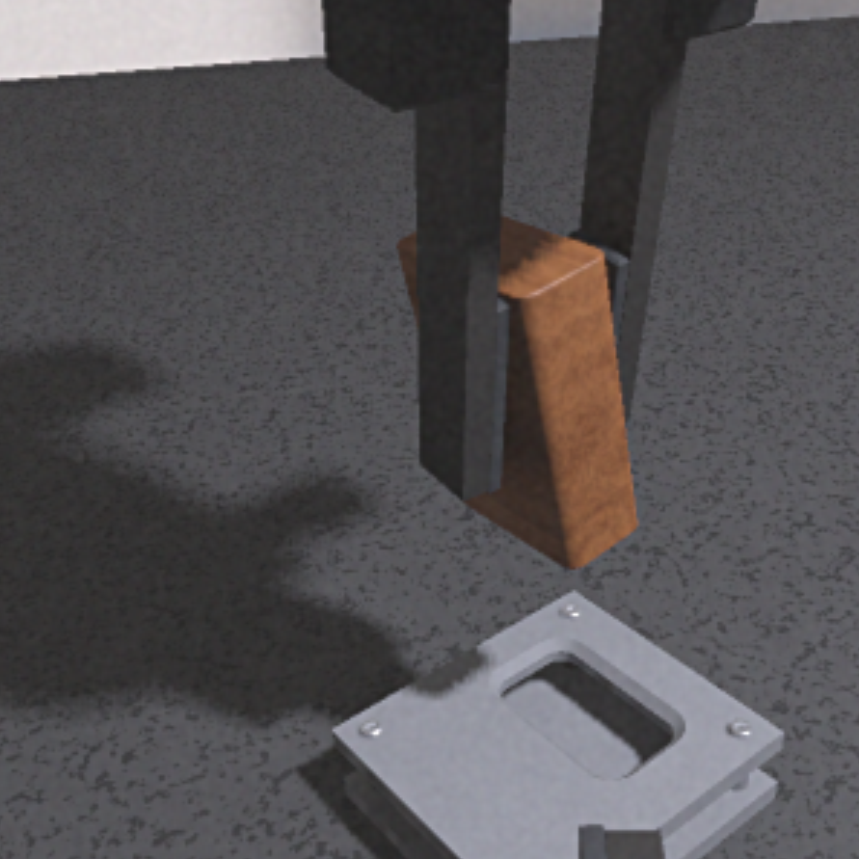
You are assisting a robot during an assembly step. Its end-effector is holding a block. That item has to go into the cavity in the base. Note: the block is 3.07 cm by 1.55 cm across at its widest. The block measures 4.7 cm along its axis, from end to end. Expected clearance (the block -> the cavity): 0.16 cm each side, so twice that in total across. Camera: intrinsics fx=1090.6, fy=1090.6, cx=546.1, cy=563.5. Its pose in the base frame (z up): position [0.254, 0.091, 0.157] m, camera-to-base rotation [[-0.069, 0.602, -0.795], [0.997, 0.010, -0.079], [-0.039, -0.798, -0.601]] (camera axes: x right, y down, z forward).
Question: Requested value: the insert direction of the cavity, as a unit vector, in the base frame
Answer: [0.00, 0.00, -1.00]

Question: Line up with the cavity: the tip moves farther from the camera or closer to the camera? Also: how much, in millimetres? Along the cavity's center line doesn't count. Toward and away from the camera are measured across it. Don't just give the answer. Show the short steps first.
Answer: Tip at x=546, y=511, cavity at x=584, y=703
Gap along the axis ≈ 43.3 mm
Pushed straight in, it lands at x=555, y=699
Its miss has a component of 4.9 px farther from the camera
Scale that way ≈ 3.7 px/mm
Offset = 4.9 / 3.7 = 1.3 mm
So: Closer, 1.3 mm

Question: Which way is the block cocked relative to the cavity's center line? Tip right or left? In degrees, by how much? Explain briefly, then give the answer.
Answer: Tip at x=546, y=511
30 mm back along its center line: x=515, y=354
If it were straight, that would be at x=538, y=346
The difference has a component of 22.7 px left
At about 6.69 px/mm, that's 22.7 / 6.69 = 3.4 mm
Its top leans asin(3.4 / 30) = 7° that way, so its tip points right
So: Right, 7 degrees

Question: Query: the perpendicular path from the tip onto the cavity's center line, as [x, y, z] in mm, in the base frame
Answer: [0.9, 5.5, 0.0]

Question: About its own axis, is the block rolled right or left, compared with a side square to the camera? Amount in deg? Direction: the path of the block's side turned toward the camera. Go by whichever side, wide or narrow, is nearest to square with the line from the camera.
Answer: Right, 34 degrees

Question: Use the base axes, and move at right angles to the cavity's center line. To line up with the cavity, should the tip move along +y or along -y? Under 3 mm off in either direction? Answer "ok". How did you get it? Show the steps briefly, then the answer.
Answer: Move right ≈ 5.4 mm, along [-0.08, 1.00, 0.00]
Move farther from the camera ≈ -1.3 mm, along [-1.00, -0.08, 0.00]
y: 5.4 × 1.0 + -1.3 × -0.08 = 5.5 mm
So: +y

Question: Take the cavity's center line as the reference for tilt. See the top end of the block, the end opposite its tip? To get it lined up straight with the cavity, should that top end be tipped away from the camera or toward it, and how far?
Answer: Away from the camera, 4 degrees.

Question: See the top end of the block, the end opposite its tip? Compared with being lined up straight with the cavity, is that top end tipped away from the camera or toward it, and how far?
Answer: Toward the camera, 4 degrees.

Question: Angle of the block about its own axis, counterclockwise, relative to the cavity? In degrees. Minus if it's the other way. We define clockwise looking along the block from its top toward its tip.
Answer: 0

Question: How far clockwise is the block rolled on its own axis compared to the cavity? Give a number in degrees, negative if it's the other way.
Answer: 0
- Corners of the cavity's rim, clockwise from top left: x=489, y=681, x=561, y=638, x=683, y=726, x=609, y=779
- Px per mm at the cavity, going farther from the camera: 3.7
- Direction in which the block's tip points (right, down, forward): [0.15, 0.75, 0.65]
